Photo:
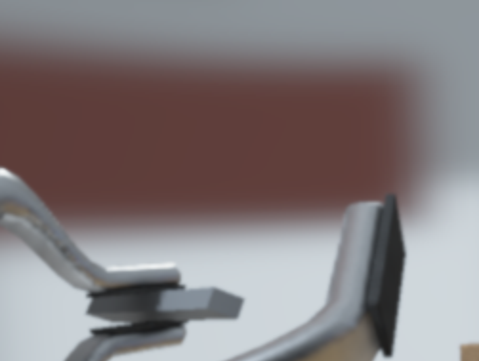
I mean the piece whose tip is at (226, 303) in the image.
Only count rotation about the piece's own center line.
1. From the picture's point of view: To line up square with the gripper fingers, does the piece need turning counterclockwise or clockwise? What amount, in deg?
Counterclockwise, 25°
